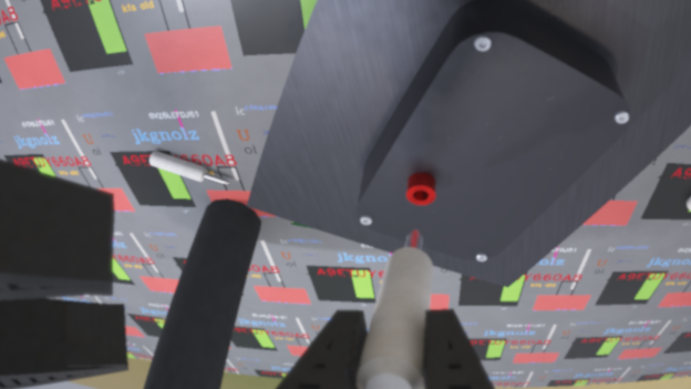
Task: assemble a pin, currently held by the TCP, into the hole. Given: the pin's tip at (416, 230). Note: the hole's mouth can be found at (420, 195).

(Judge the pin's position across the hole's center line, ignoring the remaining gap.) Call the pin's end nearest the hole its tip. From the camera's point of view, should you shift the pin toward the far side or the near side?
The far side

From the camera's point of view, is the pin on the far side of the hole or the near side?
The near side

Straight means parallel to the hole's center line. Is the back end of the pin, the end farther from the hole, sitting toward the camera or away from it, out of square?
Toward the camera

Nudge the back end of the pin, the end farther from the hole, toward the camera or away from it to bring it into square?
Away from it

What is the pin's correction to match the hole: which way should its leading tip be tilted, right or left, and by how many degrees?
Left, 3 degrees

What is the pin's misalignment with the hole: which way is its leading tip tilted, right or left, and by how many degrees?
Right, 3 degrees

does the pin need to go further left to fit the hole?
no

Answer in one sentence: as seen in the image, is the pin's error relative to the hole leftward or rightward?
Its error is leftward.

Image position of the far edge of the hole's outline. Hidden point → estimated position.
(420, 200)

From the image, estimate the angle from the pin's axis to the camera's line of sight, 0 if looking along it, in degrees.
23

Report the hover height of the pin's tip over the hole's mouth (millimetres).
14.7

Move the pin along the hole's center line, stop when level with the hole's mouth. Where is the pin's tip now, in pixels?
(418, 193)

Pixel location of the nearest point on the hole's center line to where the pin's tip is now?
(419, 232)
